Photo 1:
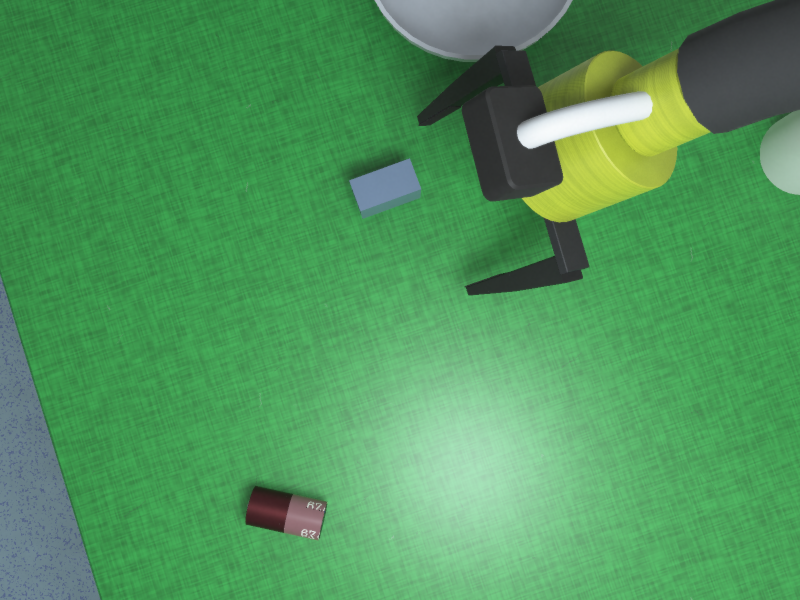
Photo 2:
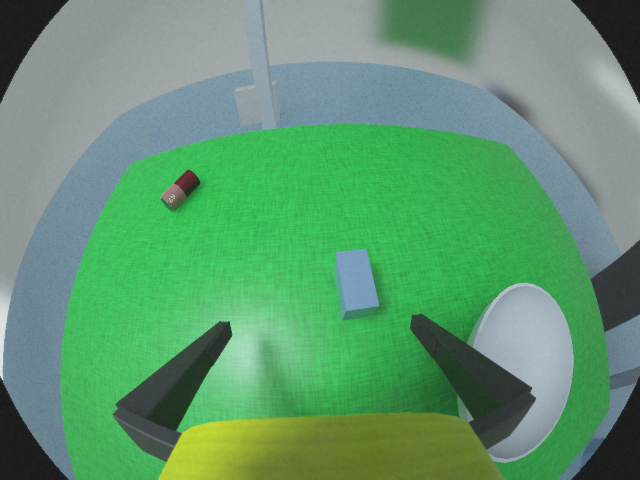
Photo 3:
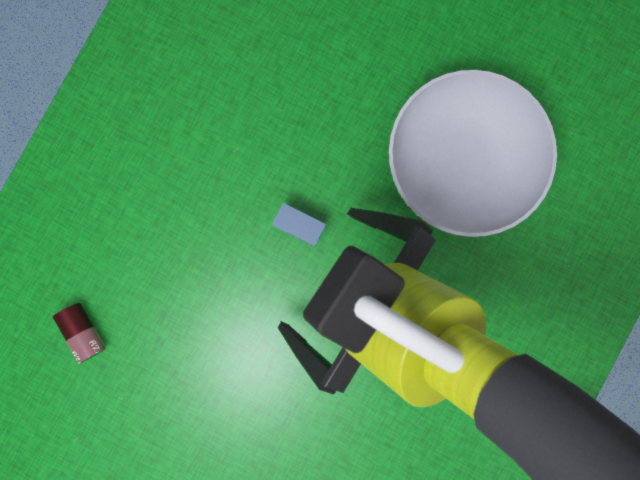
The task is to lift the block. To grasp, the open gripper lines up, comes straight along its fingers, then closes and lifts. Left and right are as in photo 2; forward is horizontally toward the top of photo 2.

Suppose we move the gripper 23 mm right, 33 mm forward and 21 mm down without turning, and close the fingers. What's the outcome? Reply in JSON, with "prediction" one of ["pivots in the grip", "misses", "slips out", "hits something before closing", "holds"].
{"prediction": "holds"}

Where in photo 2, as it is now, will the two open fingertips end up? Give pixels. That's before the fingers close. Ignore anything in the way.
(277, 290) and (421, 282)

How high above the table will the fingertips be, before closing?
19 mm

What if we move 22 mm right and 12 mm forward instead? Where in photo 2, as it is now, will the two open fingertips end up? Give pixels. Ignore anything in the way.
(267, 312) and (438, 300)

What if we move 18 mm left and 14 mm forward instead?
(210, 304) and (381, 302)

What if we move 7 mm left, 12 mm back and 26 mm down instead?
(235, 349) and (390, 345)

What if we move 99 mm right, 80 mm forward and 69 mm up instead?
(405, 142) and (527, 165)
